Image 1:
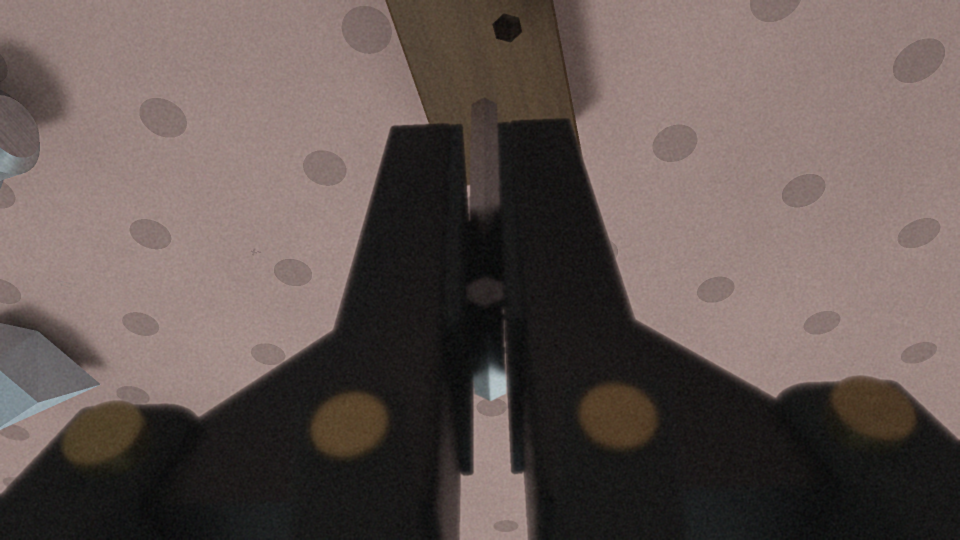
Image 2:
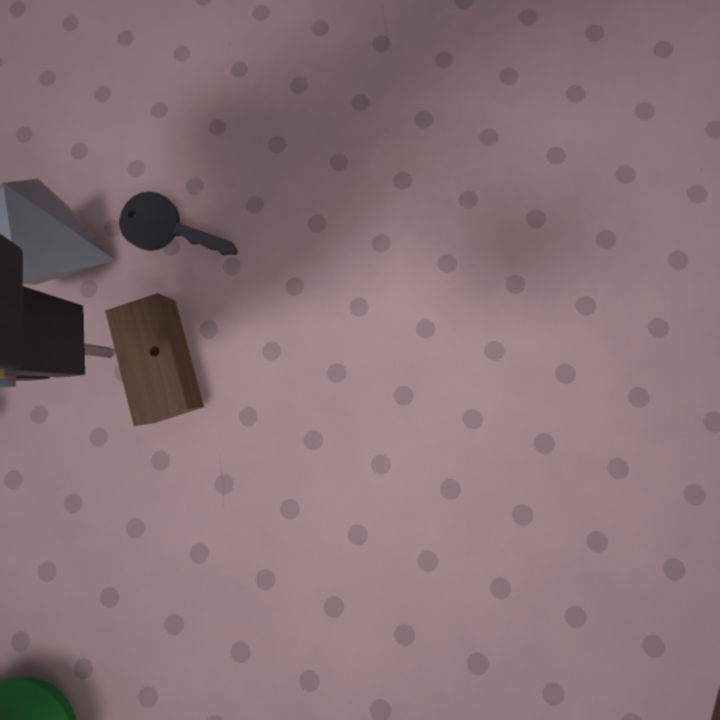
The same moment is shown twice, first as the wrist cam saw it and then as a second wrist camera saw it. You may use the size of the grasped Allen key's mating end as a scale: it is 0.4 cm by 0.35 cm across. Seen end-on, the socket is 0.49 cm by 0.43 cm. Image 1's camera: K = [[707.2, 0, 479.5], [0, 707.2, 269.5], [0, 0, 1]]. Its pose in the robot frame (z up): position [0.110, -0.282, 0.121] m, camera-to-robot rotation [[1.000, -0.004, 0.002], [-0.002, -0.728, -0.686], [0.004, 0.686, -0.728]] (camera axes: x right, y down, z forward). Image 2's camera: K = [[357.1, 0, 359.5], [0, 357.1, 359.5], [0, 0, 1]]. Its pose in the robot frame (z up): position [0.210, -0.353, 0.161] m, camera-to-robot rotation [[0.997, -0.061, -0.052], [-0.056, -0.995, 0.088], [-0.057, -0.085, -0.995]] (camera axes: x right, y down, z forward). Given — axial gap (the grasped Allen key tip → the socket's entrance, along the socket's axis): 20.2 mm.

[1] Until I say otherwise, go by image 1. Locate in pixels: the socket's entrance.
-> (507, 28)
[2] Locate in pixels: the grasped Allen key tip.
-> (484, 109)
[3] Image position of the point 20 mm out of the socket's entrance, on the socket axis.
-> (512, 92)
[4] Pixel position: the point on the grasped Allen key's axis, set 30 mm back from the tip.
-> (485, 255)
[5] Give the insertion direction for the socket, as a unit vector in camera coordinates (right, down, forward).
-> [0.00, -0.69, 0.73]
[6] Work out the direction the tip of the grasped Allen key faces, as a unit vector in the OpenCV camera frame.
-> [0.00, -0.69, 0.73]
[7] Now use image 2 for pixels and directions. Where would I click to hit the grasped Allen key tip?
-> (110, 352)
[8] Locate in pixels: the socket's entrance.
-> (154, 351)
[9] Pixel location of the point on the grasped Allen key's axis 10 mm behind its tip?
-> (88, 349)
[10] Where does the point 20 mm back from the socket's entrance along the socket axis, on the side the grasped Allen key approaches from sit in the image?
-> (120, 345)
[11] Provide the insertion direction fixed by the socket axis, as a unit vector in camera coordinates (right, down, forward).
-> [0.06, 0.08, 0.99]
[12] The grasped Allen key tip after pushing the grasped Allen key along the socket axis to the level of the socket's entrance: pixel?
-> (146, 357)
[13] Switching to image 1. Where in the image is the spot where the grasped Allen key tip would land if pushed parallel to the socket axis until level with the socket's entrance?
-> (483, 43)
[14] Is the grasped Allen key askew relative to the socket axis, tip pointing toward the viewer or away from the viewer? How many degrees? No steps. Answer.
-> Toward, 0.1°
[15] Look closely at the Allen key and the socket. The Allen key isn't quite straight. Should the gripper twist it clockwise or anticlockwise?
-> anticlockwise
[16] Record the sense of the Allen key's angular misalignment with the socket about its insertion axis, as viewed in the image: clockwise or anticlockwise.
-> clockwise
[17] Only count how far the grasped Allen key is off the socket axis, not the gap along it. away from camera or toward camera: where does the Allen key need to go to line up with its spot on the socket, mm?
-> toward camera, 2.2 mm
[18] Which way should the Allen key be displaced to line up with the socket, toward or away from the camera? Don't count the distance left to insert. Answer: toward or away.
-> toward
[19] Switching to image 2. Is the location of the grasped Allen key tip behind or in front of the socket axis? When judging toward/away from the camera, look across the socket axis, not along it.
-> Behind
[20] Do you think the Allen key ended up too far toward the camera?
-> No
